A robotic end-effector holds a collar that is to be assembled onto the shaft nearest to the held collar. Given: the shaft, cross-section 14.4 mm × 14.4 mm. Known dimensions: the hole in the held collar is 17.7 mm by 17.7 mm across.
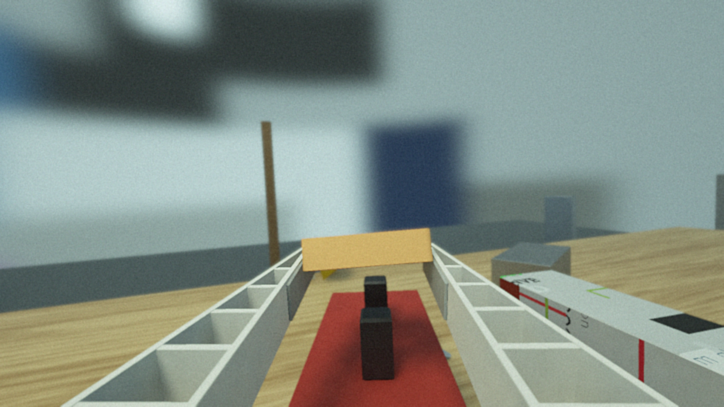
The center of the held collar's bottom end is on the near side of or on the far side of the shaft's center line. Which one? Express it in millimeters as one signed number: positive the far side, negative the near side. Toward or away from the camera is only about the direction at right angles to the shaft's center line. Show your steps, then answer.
Leading end at (369, 263), shaft at (375, 312)
Gap along the axis ≈ 24.6 mm
Pushed straight on, it lands at (371, 318)
Its miss has a component of 5.4 px to the near side
Scale that way ≈ 0.95 px/mm
Offset = 5.4 / 0.95 = 5.7 mm
Final answer: -5.7
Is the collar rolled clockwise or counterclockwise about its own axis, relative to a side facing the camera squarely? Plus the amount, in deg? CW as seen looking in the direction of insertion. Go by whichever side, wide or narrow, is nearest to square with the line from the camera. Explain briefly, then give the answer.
Across its leading end, its midline runs from (315, 268) to (424, 259)
Square to the camera, that would run from (315, 268) to (423, 259)
So it's rolled about 2° clockwise
Final answer: 2° clockwise
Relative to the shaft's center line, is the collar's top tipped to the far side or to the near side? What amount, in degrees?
12° to the far side
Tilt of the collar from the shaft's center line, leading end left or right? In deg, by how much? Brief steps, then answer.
Leading end at (369, 263)
10 mm back along its center line: (367, 241)
If it were straight, that would be at (368, 241)
The difference has a component of 0.8 px left
At about 2.26 px/mm, that's 0.8 / 2.26 = 0.4 mm
Its top leans asin(0.4 / 10) = 2° that way, so its leading end points right
Final answer: 2° right
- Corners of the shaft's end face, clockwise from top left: (363, 307), (387, 307), (388, 317), (362, 318)
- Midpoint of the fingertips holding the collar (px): (368, 257)
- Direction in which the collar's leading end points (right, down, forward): [0.08, 0.98, -0.15]
